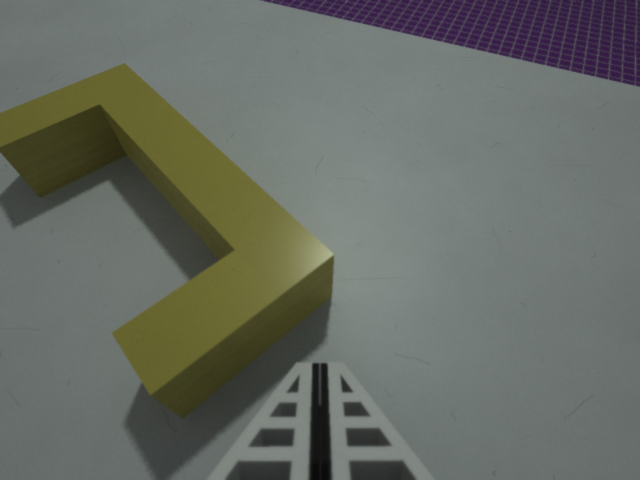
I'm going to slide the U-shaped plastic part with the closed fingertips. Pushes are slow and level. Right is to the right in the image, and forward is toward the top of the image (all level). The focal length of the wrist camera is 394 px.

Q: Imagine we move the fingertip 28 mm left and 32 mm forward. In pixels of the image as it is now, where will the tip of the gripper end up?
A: (237, 275)

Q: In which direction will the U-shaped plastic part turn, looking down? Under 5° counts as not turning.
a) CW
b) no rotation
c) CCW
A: b

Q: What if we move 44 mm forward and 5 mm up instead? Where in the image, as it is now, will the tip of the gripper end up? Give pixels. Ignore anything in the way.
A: (319, 239)
